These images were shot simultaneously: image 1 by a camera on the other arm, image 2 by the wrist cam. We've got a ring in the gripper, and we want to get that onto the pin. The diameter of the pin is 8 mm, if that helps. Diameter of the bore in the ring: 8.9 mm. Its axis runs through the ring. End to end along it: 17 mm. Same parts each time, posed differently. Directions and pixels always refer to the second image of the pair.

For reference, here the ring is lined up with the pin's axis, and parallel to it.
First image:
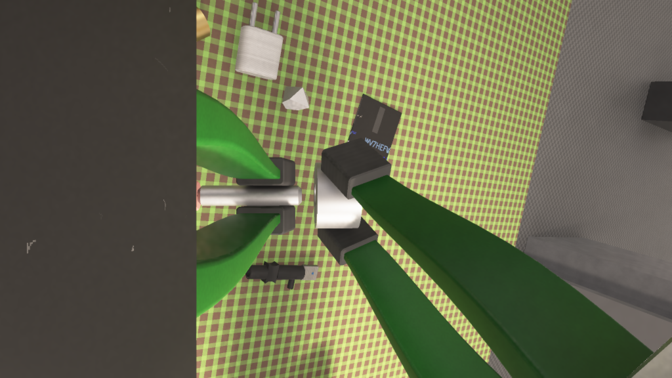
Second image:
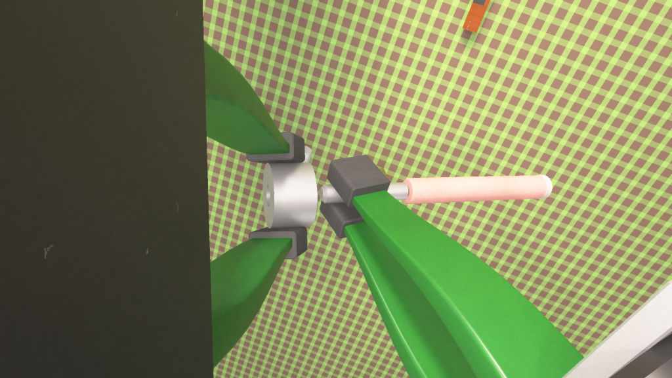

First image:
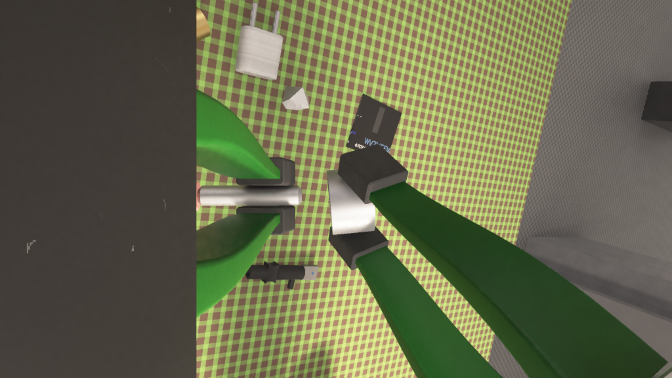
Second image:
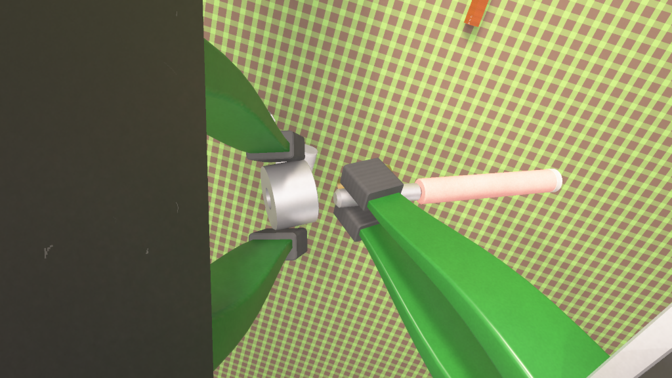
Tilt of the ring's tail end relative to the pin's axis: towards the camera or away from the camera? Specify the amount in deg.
1° away

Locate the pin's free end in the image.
(335, 198)

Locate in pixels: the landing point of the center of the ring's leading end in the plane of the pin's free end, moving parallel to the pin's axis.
(334, 188)

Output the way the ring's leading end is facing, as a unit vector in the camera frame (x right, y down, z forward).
[0.93, -0.19, 0.31]

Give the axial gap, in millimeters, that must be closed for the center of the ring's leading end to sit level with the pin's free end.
11.3 mm

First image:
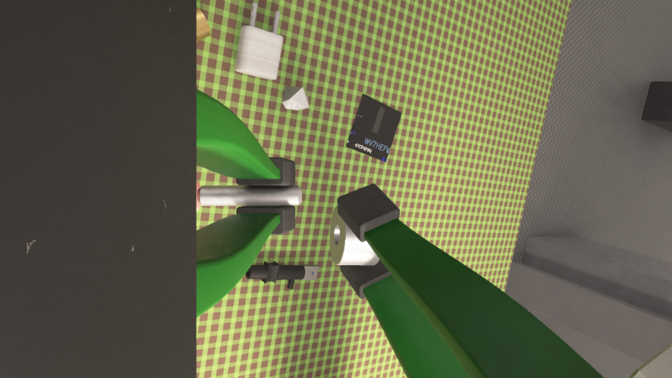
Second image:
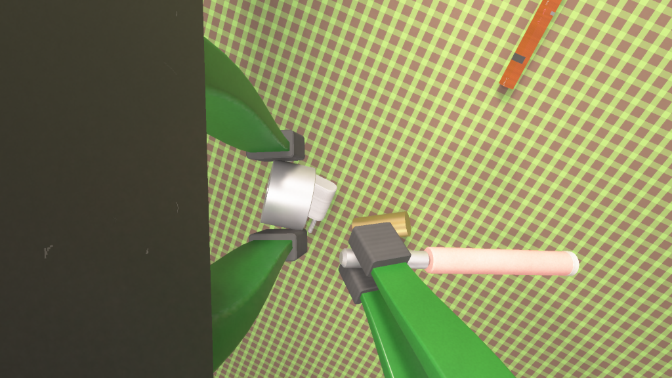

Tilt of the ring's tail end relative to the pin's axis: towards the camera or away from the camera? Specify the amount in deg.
4° away

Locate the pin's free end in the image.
(341, 257)

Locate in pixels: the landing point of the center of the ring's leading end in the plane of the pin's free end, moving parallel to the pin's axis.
(344, 201)

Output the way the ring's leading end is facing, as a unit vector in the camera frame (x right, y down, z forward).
[0.96, 0.21, 0.18]

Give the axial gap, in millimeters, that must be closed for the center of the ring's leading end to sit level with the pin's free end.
15.6 mm
